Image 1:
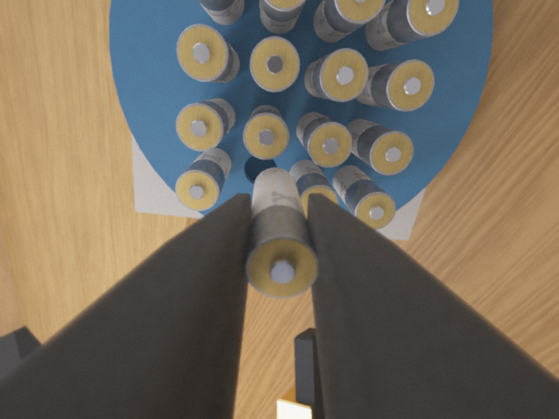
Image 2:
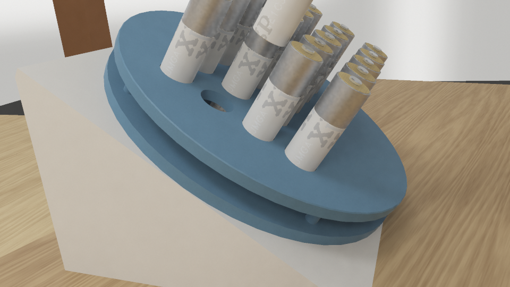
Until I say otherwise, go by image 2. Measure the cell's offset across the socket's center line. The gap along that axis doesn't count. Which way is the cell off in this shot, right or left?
It's off to the right.
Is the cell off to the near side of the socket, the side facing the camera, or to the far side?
far
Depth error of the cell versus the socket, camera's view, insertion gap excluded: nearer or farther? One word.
farther
